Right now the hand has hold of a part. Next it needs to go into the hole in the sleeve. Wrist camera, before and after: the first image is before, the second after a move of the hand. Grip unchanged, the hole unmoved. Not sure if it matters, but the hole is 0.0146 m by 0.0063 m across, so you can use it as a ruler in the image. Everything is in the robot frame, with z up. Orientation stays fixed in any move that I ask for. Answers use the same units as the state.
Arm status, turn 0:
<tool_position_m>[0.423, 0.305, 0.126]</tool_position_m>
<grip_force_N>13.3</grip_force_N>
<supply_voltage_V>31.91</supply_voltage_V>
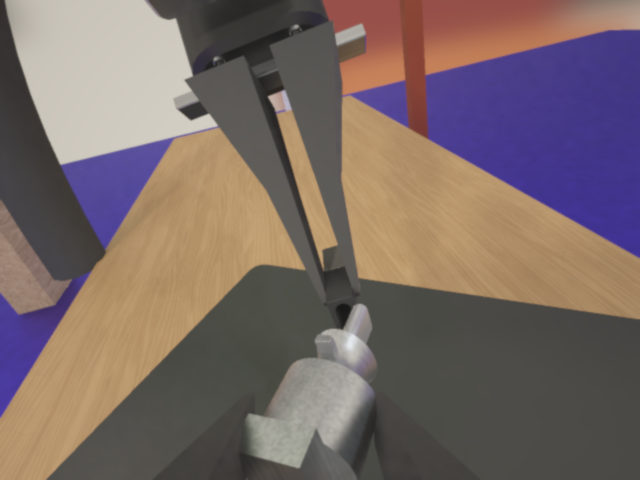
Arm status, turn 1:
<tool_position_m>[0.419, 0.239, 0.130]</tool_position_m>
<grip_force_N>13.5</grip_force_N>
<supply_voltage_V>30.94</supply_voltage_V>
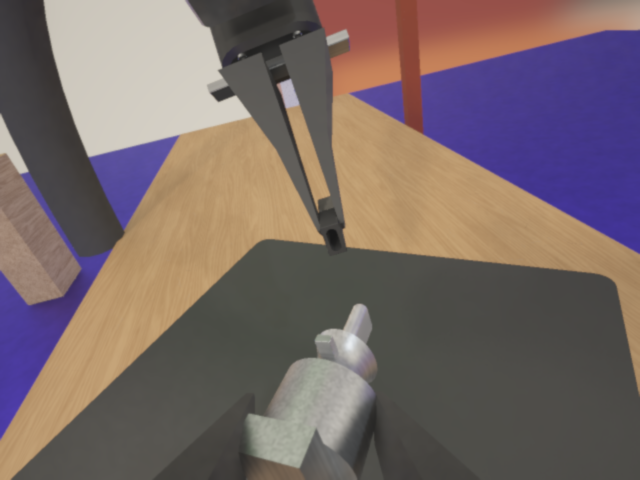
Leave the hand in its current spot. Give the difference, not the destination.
[0.000, 0.000, 0.000]
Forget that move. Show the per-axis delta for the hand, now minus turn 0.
[-0.004, -0.066, 0.004]
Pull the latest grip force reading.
13.5 N
